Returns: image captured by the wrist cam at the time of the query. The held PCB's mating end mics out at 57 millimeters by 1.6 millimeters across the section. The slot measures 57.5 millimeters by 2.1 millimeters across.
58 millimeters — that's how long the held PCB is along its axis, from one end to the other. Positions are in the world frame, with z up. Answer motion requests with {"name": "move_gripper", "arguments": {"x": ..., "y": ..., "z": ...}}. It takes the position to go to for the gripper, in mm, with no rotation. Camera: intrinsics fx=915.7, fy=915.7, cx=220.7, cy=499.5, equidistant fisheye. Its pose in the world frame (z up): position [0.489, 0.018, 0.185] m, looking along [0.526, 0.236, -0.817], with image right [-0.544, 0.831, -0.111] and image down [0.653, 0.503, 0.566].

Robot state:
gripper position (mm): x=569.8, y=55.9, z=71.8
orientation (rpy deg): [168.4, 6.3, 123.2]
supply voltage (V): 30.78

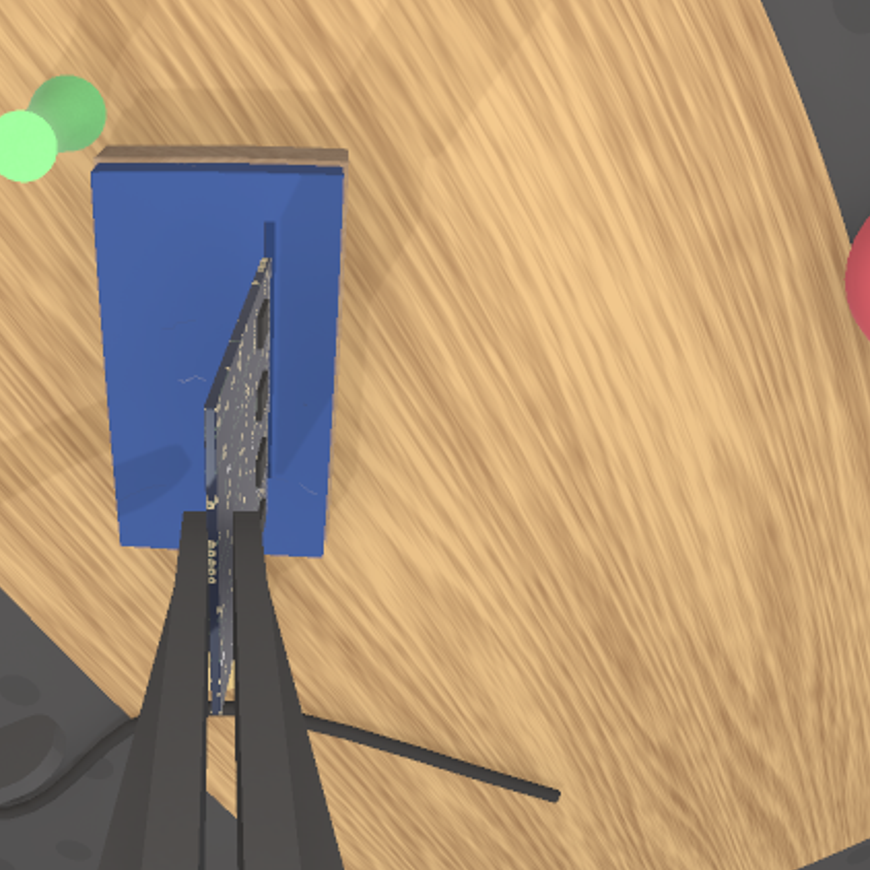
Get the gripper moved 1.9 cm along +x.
{"name": "move_gripper", "arguments": {"x": 588.8, "y": 55.9, "z": 71.8}}

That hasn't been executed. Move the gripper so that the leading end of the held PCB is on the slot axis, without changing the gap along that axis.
{"name": "move_gripper", "arguments": {"x": 566.2, "y": 53.6, "z": 71.8}}
